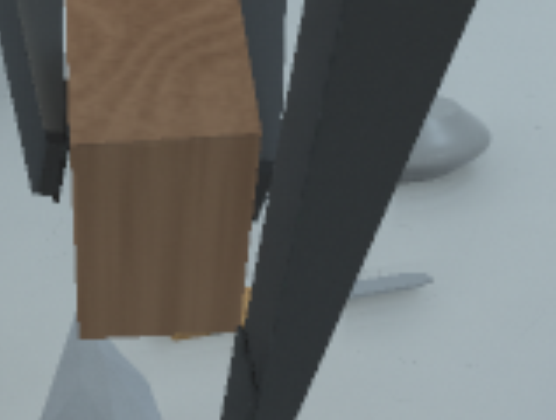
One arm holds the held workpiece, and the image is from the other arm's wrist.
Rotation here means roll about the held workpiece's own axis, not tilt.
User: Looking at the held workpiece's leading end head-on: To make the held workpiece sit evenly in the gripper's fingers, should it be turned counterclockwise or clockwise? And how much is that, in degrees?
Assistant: 13° clockwise

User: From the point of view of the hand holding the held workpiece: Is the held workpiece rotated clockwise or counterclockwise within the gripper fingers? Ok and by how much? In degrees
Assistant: 13° clockwise

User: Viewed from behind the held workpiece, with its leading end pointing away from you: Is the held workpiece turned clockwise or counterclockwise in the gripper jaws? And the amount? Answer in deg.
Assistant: 13° clockwise

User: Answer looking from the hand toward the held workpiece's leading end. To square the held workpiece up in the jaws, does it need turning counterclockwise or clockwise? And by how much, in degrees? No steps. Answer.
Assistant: 13° counterclockwise
